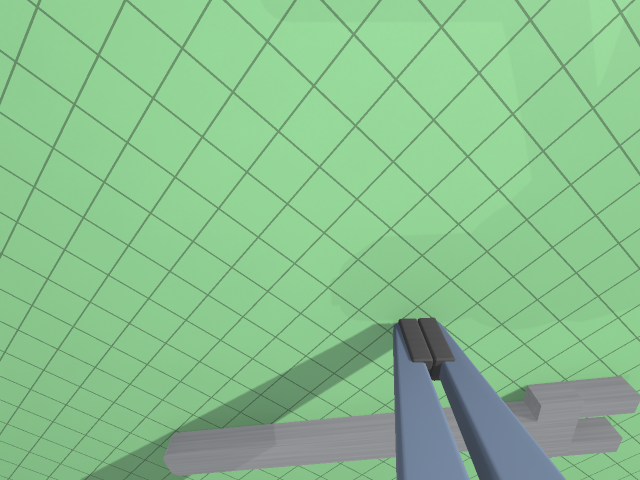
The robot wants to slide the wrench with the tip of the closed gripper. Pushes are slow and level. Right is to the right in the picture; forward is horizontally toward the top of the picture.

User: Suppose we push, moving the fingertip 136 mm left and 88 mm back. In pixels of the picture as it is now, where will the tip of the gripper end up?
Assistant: (100, 474)

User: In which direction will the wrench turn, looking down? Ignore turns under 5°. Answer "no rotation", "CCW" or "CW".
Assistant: no rotation

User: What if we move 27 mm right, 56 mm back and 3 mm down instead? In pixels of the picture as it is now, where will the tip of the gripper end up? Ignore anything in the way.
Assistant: (458, 421)

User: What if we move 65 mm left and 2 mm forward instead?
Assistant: (225, 323)
